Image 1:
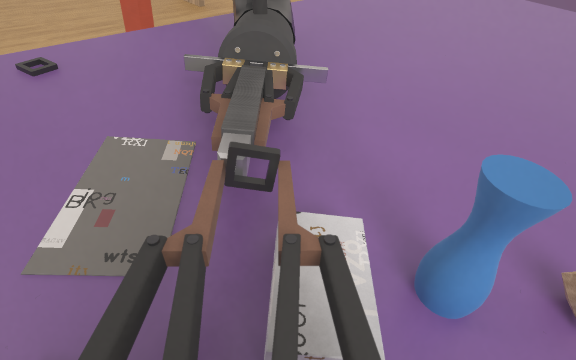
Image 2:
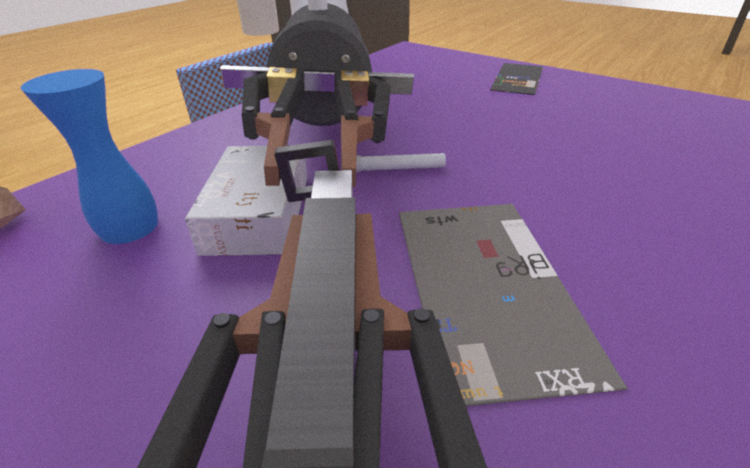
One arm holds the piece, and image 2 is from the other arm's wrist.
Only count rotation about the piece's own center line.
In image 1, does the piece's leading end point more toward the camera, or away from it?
away
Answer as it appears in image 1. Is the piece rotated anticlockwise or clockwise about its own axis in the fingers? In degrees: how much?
clockwise, 10°
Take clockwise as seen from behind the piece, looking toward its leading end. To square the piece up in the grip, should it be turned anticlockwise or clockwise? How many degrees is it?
anticlockwise, 10°
